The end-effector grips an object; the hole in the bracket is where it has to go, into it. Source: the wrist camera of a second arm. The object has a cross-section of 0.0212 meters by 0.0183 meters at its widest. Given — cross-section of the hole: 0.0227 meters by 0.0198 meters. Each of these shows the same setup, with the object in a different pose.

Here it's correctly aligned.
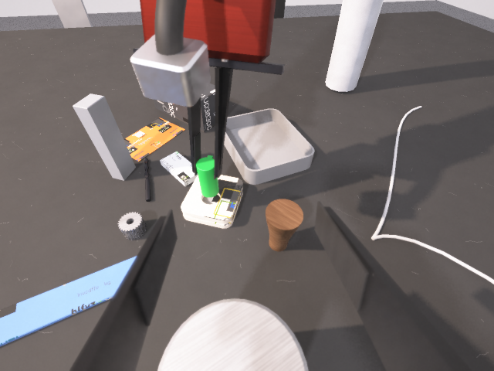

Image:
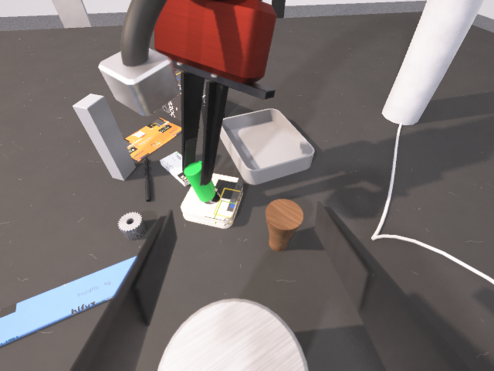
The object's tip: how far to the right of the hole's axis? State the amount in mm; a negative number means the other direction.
-4
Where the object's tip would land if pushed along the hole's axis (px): (207, 197)
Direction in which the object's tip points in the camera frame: [0.24, 0.69, 0.68]

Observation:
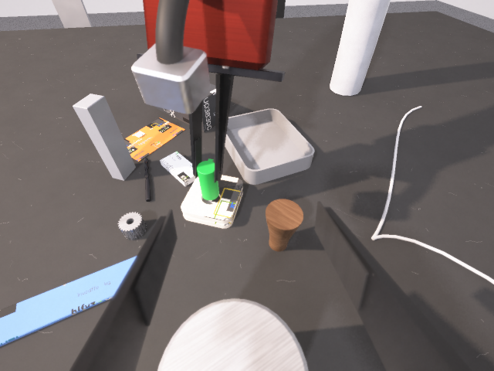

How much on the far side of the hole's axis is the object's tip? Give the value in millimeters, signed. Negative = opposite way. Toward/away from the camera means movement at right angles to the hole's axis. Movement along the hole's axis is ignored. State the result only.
0

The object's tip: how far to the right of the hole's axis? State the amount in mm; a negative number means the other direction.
0
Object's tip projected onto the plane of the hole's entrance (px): (211, 196)
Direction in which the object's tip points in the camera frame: [-0.01, 0.67, 0.74]

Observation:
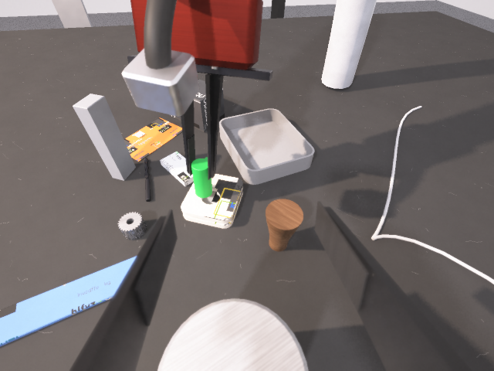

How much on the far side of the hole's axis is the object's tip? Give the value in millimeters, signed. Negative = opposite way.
6

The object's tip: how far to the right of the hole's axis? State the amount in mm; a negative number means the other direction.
-7
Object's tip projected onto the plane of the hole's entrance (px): (204, 193)
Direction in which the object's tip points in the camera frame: [-0.04, 0.72, 0.69]

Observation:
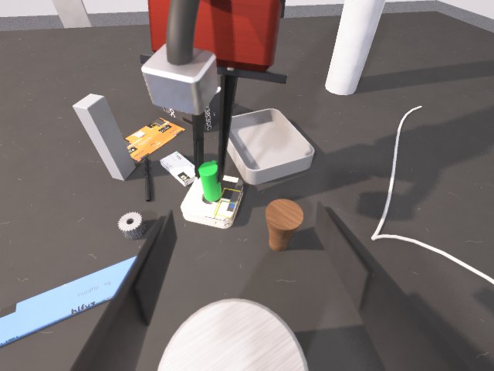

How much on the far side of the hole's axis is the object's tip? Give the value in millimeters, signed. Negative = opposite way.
-1

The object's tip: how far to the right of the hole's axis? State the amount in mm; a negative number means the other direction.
2
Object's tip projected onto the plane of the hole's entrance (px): (213, 197)
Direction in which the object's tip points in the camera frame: [0.01, 0.67, 0.75]

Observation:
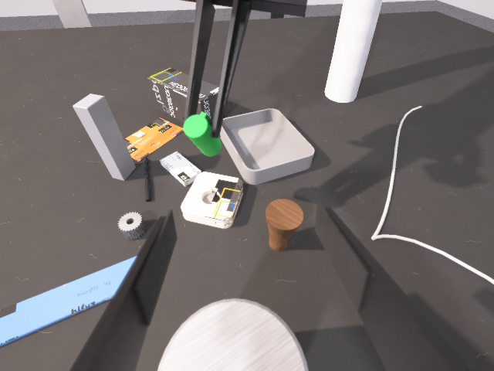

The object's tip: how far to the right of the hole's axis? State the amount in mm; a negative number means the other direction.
7
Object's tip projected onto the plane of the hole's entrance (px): (217, 196)
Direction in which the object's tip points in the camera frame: [0.16, 0.24, 0.96]

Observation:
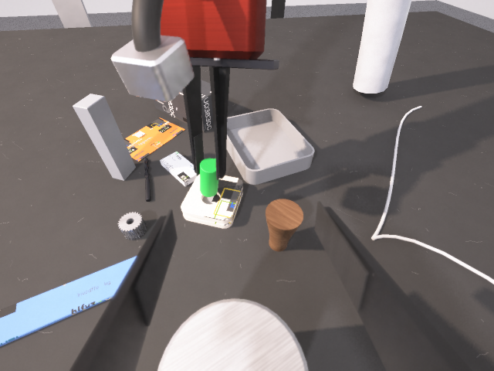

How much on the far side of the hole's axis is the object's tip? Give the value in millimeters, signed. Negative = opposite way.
3

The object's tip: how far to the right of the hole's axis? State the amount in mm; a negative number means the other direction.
-1
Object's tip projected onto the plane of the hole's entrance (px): (209, 195)
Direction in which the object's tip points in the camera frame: [-0.15, 0.61, 0.78]

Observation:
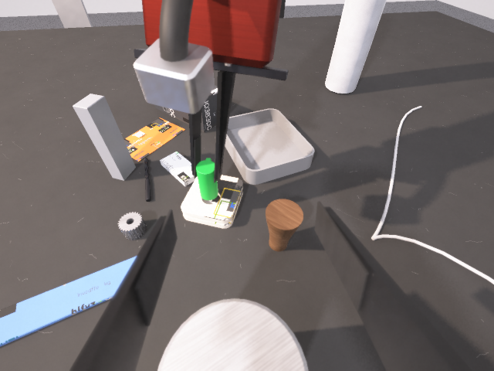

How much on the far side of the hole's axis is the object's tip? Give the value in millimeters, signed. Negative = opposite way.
-3

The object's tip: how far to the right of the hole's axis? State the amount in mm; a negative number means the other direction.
-1
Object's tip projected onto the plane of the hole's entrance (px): (210, 199)
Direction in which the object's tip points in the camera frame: [-0.04, 0.66, 0.75]
